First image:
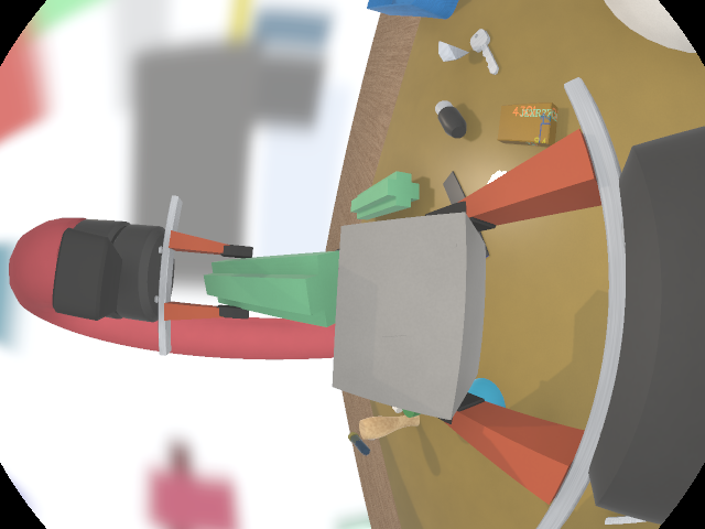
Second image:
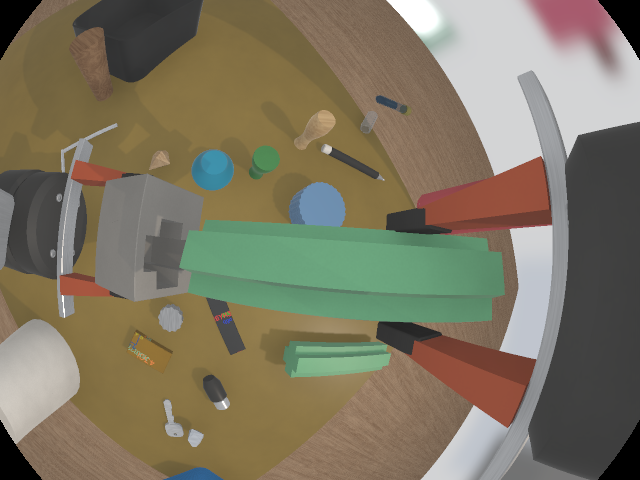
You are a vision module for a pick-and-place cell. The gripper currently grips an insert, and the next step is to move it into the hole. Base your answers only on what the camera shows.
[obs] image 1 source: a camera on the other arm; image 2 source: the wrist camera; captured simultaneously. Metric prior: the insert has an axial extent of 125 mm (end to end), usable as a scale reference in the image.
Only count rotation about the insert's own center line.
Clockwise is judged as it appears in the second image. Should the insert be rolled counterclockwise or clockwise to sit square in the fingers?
Counterclockwise
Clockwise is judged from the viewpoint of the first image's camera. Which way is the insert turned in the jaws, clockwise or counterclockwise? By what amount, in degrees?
Counterclockwise, 16°
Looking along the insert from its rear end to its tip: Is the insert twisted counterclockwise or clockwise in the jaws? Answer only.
Clockwise
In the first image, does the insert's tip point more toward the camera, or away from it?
Toward
